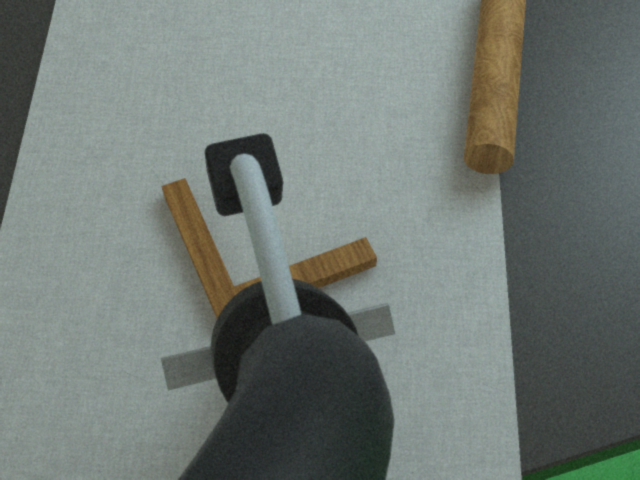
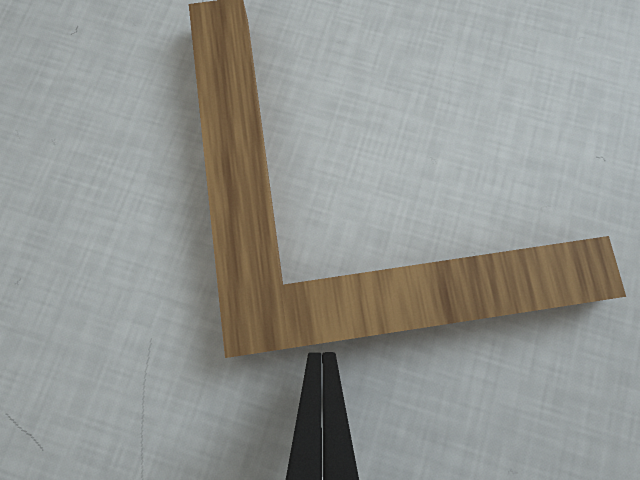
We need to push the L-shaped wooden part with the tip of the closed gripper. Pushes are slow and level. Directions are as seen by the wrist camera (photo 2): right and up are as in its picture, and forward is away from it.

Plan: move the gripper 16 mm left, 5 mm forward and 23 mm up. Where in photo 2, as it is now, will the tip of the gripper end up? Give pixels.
(265, 289)

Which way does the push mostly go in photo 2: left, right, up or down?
up

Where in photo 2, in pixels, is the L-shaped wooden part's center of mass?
(330, 223)

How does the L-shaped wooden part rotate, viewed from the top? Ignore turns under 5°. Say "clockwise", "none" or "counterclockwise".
clockwise

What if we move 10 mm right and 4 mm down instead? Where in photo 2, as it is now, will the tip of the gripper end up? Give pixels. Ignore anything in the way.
(357, 390)
